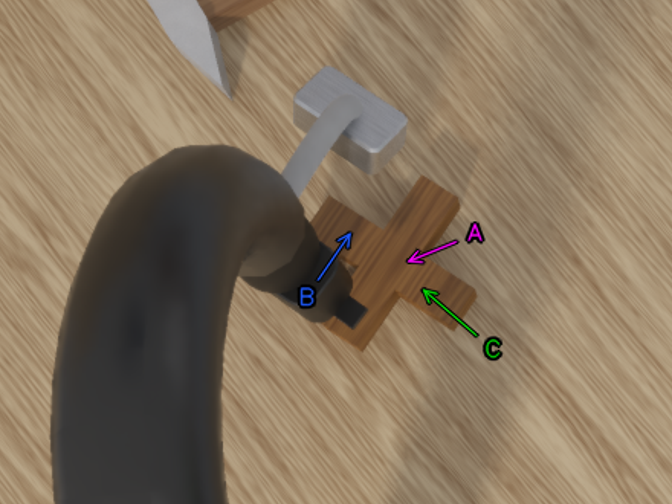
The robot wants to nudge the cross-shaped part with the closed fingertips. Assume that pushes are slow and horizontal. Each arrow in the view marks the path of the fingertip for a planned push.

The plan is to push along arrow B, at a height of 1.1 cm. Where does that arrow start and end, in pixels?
From [318, 280] to [349, 234]

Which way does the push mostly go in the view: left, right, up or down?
up

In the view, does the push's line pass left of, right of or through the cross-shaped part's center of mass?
Left of it

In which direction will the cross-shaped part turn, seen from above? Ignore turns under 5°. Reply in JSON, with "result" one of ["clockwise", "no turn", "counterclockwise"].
{"result": "clockwise"}
